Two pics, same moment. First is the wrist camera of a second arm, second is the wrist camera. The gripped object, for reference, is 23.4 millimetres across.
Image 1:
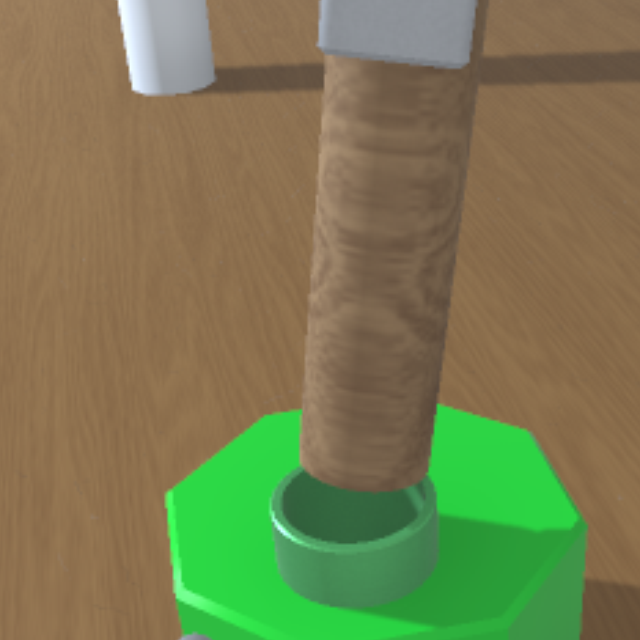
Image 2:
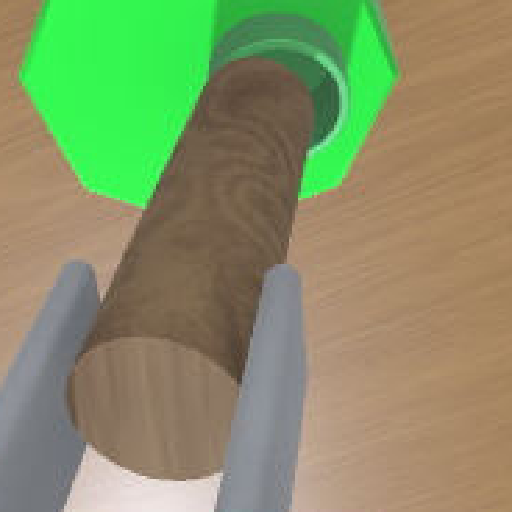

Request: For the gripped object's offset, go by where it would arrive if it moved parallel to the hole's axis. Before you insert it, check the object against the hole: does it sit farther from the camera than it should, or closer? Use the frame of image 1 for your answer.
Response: Farther

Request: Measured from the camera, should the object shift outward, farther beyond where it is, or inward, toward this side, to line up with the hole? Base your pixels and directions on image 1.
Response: Inward

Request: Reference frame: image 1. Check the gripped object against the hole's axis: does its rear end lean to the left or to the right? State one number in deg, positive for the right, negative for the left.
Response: 9

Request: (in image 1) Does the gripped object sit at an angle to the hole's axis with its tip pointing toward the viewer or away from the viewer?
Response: toward
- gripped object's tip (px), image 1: x=364, y=459
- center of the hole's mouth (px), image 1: x=353, y=497
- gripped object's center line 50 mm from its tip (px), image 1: x=391, y=182
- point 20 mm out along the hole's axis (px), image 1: x=345, y=402
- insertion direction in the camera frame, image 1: [0.06, 0.82, 0.56]
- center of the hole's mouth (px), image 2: x=278, y=104
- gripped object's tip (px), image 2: x=256, y=112
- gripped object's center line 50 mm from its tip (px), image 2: x=212, y=243
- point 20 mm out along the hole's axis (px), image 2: x=281, y=159
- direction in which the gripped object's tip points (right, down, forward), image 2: [0.00, -0.40, 0.92]
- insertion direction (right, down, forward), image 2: [-0.14, -0.51, 0.85]
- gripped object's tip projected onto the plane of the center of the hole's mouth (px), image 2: x=256, y=99
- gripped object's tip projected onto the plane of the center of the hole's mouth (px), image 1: x=365, y=482

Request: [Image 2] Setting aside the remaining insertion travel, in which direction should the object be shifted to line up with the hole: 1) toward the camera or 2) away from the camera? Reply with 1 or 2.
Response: 2

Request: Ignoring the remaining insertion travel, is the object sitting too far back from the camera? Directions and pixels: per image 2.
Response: No.
